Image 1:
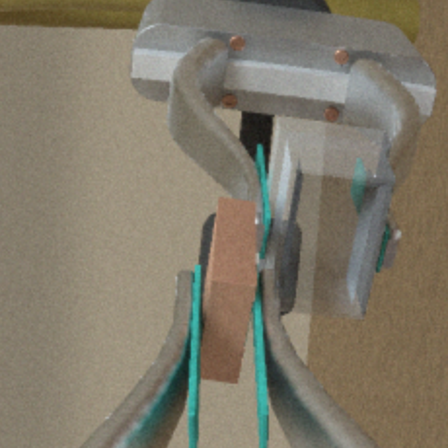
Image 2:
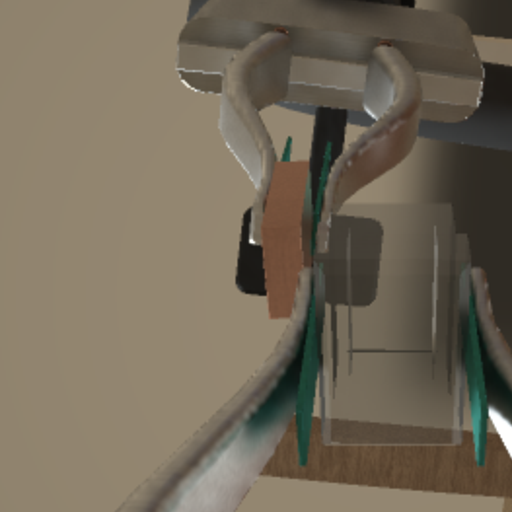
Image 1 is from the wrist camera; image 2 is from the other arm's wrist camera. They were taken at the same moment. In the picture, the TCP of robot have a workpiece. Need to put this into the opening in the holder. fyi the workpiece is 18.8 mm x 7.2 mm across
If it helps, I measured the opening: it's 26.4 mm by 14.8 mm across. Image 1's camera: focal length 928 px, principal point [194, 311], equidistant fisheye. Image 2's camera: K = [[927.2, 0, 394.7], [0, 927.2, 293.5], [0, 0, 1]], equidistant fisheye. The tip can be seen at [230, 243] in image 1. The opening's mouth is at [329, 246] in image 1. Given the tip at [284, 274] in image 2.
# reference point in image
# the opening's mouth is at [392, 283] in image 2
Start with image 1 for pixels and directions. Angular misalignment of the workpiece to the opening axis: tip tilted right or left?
Right
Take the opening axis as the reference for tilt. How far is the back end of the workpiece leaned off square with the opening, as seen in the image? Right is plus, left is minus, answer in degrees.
-2°
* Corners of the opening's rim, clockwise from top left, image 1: [303, 180], [379, 190], [353, 308], [282, 300]
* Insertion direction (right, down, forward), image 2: [0.00, 0.49, -0.87]
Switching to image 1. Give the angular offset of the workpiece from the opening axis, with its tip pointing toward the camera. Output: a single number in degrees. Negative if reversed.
-1
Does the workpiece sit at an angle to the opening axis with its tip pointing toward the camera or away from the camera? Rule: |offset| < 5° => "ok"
ok
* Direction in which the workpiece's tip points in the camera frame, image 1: [0.06, -0.49, 0.87]
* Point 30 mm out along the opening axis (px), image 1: [347, 325]
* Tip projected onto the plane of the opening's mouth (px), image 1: [230, 238]
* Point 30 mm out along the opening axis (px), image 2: [392, 215]
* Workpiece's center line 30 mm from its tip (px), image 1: [225, 319]
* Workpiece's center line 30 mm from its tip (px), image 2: [293, 209]
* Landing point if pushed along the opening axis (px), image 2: [283, 280]
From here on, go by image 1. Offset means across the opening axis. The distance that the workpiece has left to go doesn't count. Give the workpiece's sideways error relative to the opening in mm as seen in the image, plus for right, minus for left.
-19.3 mm
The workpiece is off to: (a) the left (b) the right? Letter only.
a
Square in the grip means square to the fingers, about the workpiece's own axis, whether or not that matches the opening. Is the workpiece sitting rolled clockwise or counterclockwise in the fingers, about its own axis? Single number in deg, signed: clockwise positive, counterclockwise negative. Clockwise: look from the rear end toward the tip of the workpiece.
9
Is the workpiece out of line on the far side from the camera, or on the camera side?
On the camera side, 4.6 mm.
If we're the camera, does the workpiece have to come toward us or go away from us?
away from us
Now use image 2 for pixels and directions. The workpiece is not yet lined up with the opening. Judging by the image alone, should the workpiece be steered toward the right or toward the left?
Toward the right
